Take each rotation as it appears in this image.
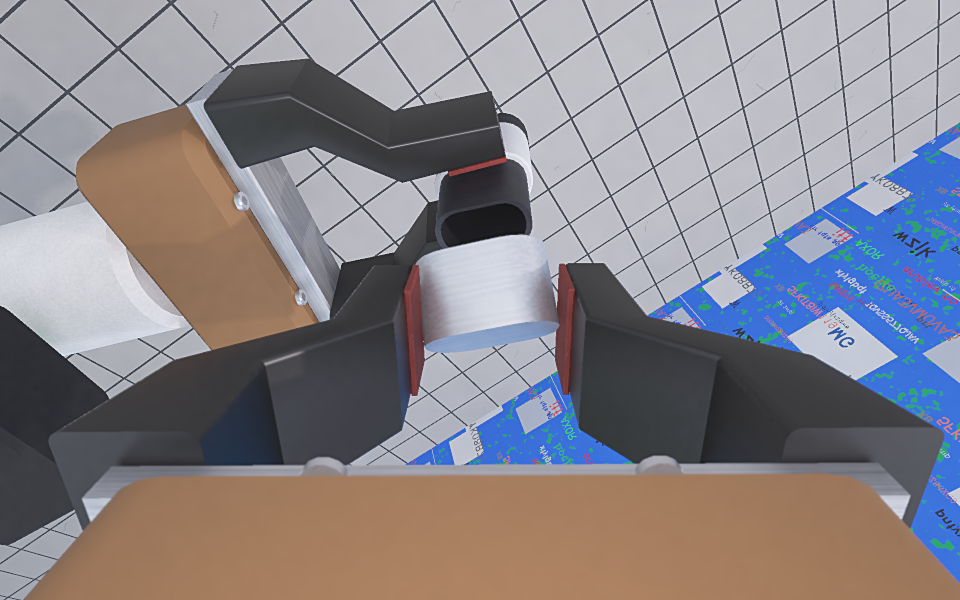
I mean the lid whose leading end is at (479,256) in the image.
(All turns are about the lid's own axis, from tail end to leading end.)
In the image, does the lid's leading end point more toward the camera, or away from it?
away
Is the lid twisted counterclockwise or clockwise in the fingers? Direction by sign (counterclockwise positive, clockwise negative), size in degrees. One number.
+11
